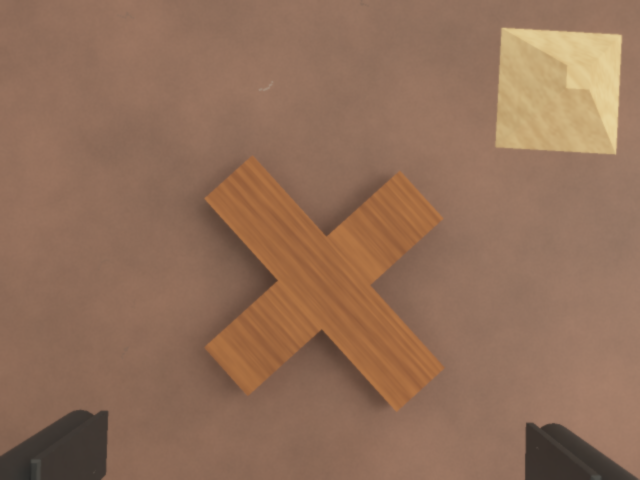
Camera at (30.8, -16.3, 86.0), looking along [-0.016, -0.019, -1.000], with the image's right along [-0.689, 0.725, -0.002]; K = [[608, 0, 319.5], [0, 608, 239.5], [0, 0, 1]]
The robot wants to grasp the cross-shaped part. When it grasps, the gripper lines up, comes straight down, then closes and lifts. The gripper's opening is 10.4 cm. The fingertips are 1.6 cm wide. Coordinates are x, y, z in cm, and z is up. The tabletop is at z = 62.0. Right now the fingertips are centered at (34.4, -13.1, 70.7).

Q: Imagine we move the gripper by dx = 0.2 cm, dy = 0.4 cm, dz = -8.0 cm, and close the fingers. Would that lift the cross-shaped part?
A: No

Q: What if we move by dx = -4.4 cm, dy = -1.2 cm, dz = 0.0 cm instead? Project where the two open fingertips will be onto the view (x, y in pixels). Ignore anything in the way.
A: (194, 281) and (608, 292)

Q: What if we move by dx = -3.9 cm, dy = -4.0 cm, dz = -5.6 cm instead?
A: (160, 229) and (463, 237)
